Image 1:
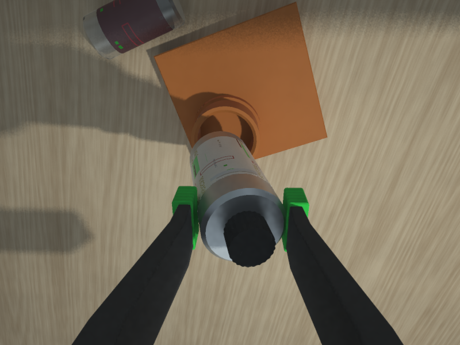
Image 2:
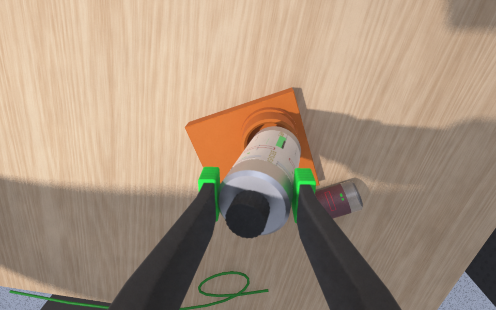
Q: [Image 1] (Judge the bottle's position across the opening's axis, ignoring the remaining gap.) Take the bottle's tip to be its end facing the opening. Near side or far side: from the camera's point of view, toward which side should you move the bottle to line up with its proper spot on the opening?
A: Near side

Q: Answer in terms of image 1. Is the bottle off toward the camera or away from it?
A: away

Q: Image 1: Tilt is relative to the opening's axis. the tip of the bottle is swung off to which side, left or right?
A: left

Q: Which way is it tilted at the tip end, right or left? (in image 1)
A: left

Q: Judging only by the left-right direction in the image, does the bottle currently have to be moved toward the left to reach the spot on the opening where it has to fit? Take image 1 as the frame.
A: No

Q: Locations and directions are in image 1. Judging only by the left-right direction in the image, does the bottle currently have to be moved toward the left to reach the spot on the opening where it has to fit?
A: No
